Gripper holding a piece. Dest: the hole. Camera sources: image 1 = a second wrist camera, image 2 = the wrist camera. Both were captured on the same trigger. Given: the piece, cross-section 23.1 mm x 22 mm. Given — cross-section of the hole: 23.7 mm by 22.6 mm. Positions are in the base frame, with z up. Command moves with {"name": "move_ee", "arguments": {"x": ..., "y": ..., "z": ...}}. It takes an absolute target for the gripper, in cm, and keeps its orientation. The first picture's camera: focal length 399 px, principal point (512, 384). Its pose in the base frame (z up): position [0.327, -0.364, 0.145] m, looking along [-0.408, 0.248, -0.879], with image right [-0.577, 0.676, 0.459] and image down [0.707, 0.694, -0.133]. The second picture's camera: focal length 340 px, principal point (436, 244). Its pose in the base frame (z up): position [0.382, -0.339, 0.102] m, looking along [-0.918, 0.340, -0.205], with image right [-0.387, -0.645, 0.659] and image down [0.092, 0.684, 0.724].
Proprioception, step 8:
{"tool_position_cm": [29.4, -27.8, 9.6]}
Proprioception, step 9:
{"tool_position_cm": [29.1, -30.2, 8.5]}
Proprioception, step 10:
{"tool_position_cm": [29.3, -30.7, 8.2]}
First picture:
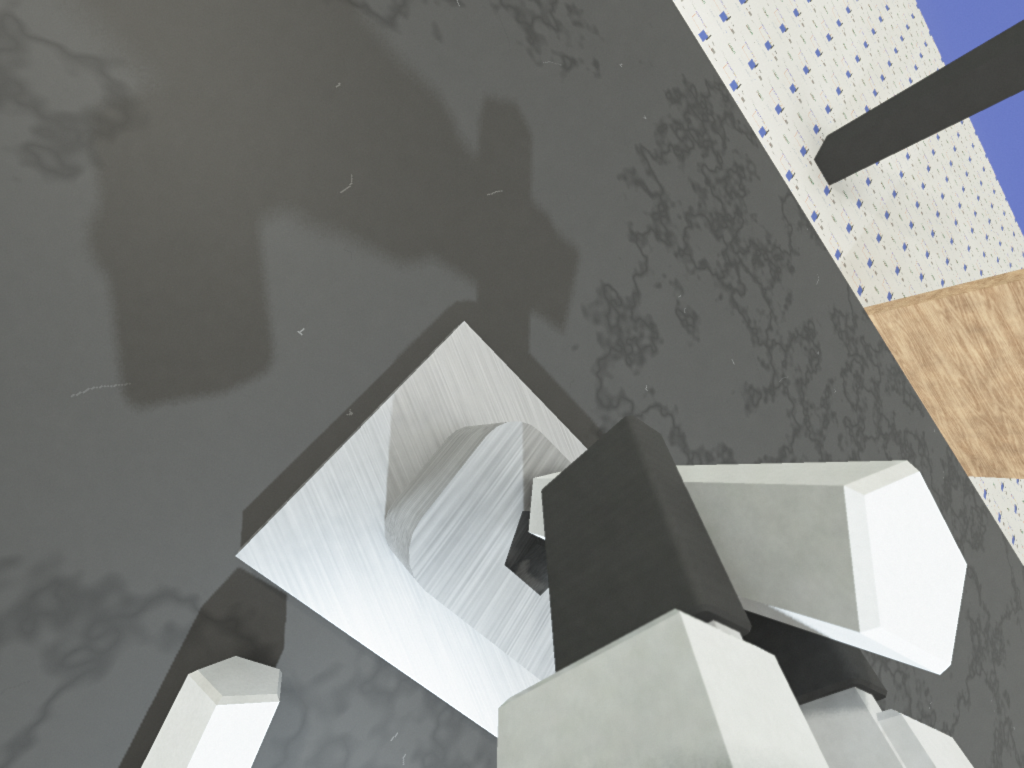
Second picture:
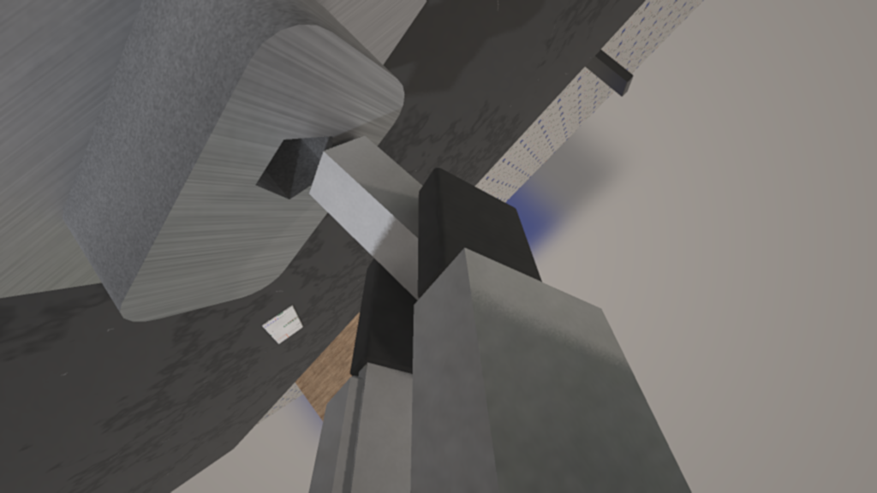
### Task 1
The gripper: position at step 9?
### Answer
[29.1, -30.2, 8.5]
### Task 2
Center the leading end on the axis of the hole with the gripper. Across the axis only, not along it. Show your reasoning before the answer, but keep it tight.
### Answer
Now at [29.3, -30.7, 8.2]
Move by [1.1, 0.4, 0.0]
x: 29.3 + 1.1 = 30.4
y: -30.7 + 0.4 = -30.3
z: 8.2 + 0.0 = 8.2
=> {"name": "move_ee", "arguments": {"x": 30.4, "y": -30.3, "z": 8.2}}
